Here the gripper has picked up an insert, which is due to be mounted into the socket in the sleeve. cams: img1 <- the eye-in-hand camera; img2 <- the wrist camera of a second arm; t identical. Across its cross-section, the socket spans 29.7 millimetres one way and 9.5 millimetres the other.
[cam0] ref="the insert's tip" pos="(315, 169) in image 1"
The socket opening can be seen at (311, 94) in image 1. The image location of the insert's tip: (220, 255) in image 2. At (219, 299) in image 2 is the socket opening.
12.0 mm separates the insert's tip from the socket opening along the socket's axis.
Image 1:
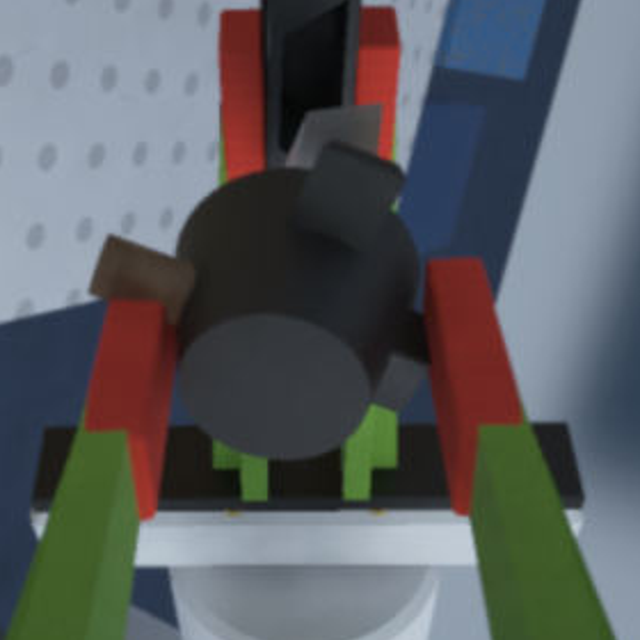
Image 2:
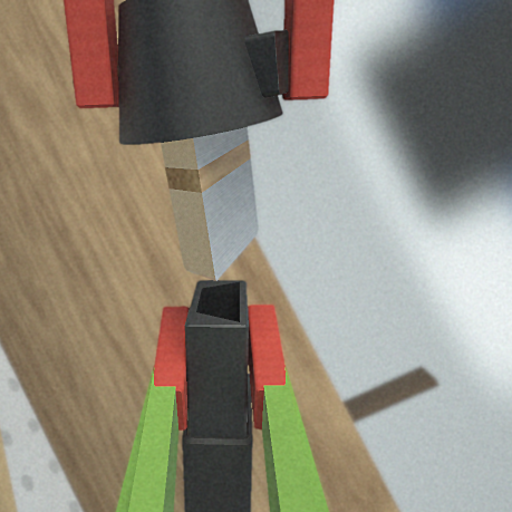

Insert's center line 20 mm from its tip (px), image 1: (300, 249)
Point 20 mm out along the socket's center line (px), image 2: (219, 213)
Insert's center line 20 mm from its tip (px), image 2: (205, 159)
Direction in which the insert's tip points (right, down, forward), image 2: [0.16, 0.88, 0.46]
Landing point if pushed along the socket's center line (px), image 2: (220, 309)
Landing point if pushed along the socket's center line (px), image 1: (312, 135)

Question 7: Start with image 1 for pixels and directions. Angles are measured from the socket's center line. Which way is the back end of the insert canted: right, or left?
It's canted left.

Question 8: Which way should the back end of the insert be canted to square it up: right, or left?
It should be canted right.

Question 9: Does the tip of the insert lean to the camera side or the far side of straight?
It leans to the camera side, by 5°.

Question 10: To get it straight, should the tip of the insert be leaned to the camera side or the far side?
Lean it 5° to the far side.

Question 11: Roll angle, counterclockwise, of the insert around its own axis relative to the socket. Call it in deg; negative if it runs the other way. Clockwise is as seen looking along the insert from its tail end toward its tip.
-19

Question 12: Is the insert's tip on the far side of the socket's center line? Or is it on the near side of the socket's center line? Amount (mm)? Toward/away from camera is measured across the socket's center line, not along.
7 mm to the far side

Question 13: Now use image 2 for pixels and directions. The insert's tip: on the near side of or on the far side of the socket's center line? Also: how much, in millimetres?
7 mm to the near side

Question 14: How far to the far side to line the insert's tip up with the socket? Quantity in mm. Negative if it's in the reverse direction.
7
